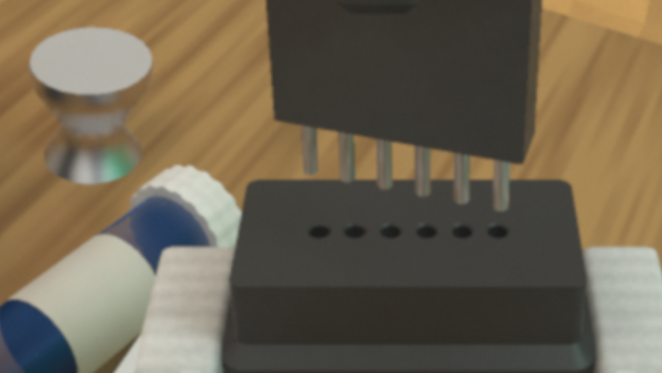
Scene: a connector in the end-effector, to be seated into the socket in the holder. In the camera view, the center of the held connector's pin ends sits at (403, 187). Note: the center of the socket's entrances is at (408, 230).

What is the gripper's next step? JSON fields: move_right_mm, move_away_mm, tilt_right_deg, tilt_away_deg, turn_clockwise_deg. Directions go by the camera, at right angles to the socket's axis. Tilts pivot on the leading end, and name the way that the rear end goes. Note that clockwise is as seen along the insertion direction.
{"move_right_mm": 0.4, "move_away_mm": 7.6, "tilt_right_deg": 0, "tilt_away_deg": 0, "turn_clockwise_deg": -17}
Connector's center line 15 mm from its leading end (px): (402, 44)
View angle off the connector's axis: 51°
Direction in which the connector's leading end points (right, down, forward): [0.00, 0.86, 0.51]
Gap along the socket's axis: 11 mm
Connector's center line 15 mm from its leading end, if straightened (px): (402, 44)
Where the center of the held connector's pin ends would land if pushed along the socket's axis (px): (404, 283)
